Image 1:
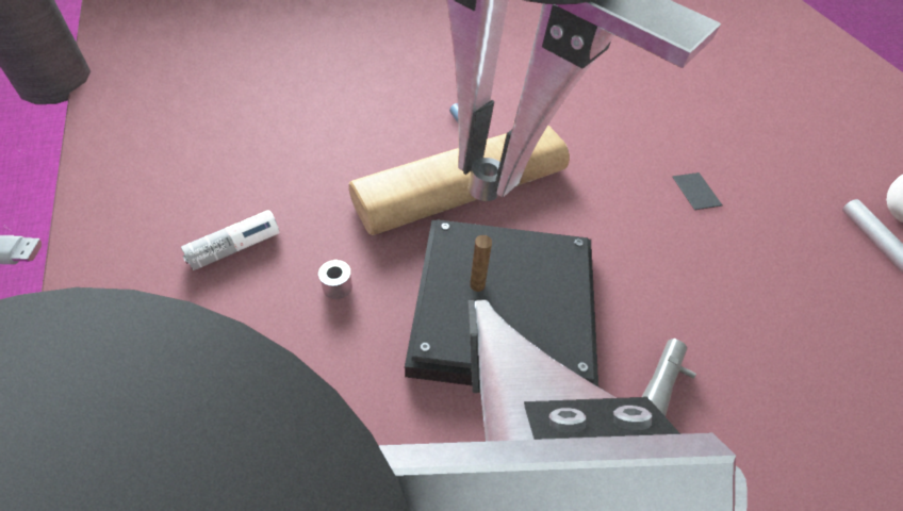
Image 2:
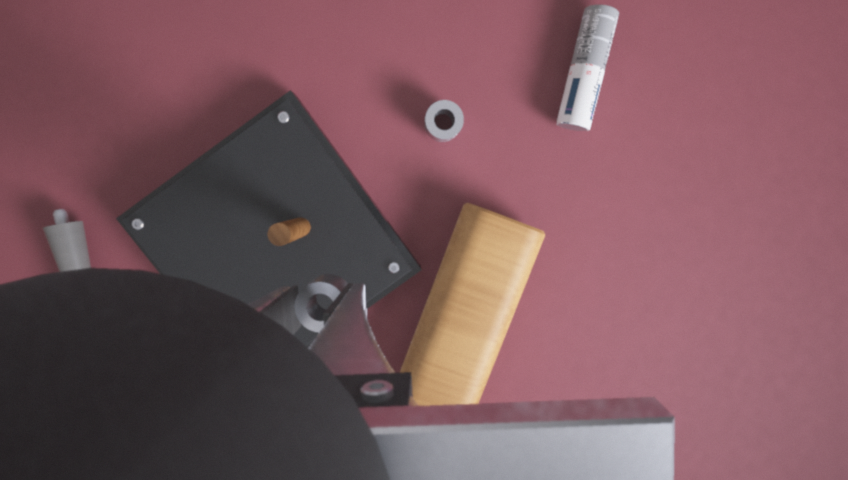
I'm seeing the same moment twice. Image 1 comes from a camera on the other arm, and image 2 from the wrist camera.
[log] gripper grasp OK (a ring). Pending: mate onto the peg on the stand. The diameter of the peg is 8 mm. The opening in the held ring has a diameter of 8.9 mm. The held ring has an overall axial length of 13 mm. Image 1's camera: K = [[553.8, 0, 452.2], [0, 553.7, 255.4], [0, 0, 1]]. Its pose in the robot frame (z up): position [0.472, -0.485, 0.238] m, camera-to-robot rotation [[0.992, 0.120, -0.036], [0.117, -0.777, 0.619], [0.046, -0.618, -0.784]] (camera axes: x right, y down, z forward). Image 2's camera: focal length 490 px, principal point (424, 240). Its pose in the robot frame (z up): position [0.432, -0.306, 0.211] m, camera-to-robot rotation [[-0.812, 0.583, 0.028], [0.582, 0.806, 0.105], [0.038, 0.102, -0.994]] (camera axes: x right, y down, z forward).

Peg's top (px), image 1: (483, 241)
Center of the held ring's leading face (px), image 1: (484, 189)
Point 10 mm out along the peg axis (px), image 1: (485, 227)
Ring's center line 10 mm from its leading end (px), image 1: (487, 174)
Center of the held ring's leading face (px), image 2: (329, 297)
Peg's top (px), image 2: (279, 234)
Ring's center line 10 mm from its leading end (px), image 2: (322, 304)
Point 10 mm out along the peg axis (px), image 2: (271, 237)
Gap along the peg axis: 6.8 mm
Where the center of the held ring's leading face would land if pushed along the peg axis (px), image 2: (332, 292)
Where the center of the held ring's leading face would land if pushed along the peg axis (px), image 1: (483, 199)

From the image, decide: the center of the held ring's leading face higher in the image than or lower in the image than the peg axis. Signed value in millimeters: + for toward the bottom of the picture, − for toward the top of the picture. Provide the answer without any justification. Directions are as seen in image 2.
20.7

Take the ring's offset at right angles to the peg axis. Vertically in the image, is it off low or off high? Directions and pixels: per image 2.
Low

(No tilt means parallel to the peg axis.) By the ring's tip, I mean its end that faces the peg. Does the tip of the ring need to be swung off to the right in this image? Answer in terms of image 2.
No.

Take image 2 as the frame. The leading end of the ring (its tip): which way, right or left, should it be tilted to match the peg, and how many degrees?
Left, 3°

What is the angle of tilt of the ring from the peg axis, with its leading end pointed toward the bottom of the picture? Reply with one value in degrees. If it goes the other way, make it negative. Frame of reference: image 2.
-1
